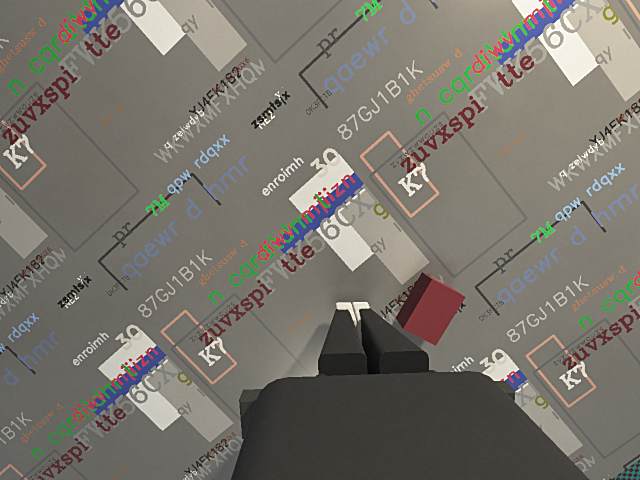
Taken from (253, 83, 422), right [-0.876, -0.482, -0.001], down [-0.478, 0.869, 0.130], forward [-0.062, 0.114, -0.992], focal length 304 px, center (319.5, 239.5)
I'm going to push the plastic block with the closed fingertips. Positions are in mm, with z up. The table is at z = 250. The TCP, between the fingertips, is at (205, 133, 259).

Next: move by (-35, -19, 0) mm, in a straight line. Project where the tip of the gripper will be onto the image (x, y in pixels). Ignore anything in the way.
(422, 319)

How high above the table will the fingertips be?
9 mm

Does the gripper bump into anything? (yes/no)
yes
